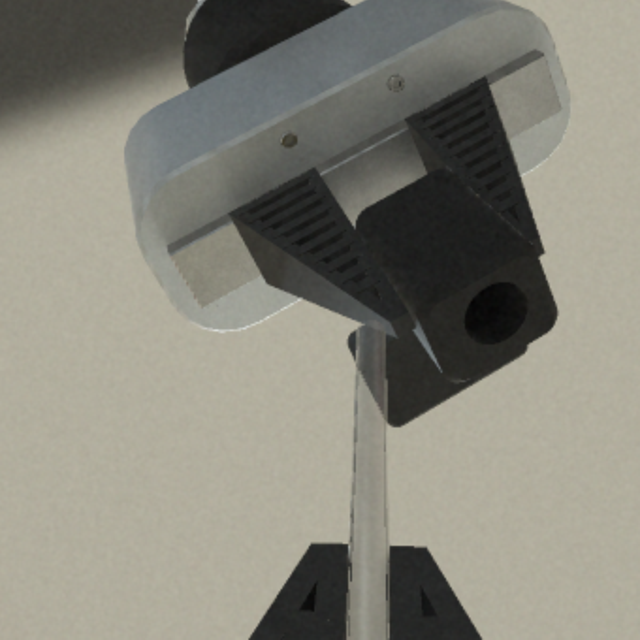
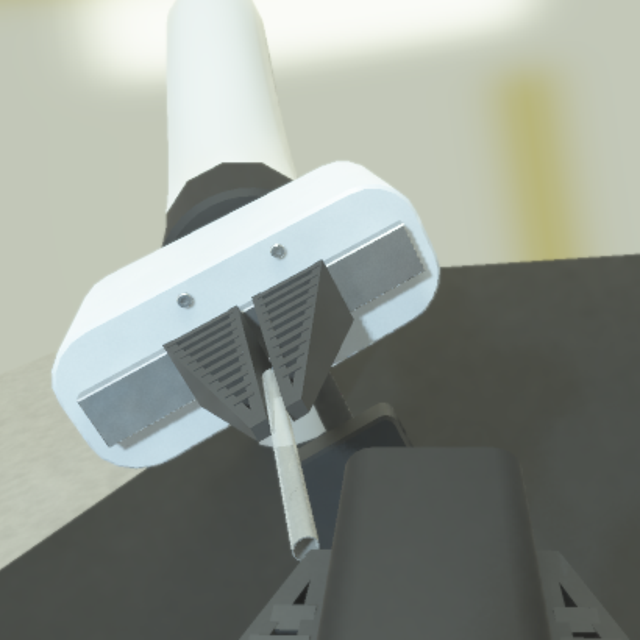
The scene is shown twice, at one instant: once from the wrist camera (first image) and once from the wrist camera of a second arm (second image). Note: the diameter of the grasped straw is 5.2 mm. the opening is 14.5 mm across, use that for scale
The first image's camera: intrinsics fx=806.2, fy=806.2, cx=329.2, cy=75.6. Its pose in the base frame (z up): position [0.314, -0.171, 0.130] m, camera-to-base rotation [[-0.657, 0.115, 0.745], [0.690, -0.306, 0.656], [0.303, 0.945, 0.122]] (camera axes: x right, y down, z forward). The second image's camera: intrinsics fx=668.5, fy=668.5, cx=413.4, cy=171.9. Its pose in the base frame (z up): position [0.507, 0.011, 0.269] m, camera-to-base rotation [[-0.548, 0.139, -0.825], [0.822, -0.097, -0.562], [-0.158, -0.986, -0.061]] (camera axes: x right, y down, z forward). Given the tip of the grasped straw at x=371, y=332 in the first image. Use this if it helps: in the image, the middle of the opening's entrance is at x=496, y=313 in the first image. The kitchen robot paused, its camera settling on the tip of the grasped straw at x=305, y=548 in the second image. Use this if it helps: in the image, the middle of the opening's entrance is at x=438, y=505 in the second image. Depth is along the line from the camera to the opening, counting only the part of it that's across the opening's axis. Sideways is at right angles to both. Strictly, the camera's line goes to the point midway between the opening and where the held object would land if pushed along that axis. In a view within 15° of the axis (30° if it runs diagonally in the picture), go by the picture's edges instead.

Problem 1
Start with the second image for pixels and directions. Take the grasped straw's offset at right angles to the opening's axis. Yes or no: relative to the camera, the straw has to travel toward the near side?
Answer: Yes
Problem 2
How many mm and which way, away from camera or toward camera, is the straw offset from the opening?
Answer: 21.6 mm away from the camera.
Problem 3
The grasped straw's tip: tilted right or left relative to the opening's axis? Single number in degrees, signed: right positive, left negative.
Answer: 17
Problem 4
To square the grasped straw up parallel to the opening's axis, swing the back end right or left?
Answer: Right
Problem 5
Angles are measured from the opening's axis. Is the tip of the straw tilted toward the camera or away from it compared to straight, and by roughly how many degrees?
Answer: Toward the camera, 10°
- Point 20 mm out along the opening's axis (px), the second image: x=437, y=425
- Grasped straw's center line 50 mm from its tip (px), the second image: x=278, y=414
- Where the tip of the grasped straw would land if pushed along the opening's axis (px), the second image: x=297, y=588
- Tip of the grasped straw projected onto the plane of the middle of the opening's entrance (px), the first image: x=356, y=307
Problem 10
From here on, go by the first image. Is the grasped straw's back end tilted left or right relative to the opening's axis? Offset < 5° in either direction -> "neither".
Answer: Left
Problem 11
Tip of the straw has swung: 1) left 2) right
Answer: 2
